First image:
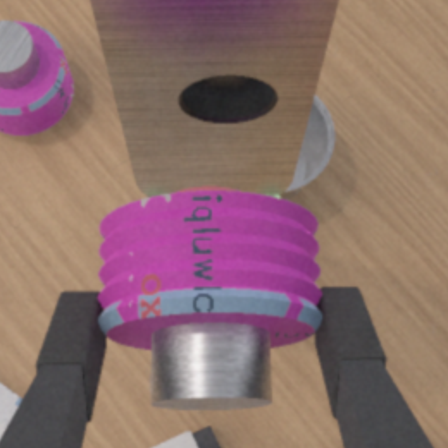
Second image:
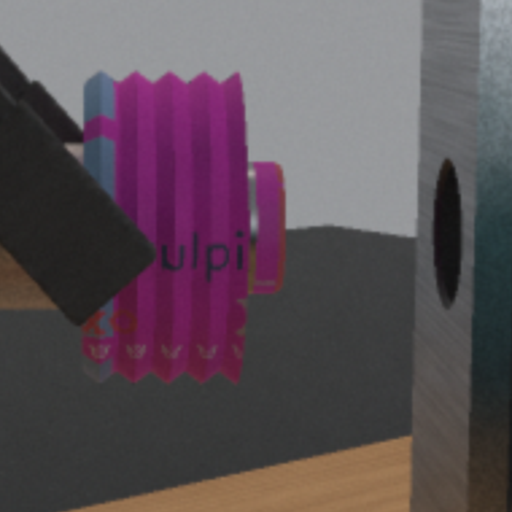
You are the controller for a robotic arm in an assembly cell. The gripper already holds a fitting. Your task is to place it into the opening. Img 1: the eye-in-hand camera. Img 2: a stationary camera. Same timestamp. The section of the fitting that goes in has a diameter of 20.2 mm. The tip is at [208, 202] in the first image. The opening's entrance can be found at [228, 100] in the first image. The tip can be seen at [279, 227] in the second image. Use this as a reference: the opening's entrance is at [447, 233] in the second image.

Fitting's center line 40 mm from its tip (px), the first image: [211, 382]
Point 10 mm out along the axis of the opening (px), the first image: [228, 141]
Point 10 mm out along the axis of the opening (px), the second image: [381, 233]
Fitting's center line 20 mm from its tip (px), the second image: [149, 226]
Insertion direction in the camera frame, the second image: [1.00, 0.01, 0.04]
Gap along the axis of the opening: 25 mm
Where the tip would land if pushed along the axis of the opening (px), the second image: [441, 228]
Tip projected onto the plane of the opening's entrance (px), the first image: [206, 100]

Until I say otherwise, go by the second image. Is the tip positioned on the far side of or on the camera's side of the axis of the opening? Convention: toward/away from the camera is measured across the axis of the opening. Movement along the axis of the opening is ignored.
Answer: Far side

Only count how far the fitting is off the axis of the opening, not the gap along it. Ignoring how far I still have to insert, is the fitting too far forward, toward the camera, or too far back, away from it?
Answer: It's too far back.
